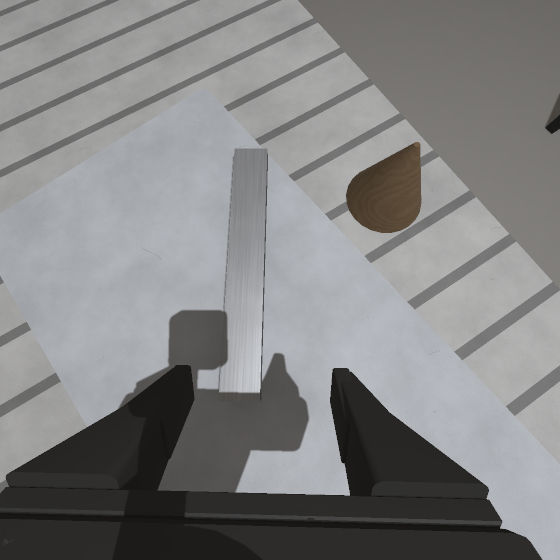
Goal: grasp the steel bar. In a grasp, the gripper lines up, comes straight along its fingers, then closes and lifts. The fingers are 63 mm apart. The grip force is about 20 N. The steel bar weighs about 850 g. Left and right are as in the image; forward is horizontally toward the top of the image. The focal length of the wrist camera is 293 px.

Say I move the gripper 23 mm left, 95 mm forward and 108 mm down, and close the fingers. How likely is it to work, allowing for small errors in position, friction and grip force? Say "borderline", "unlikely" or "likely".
likely
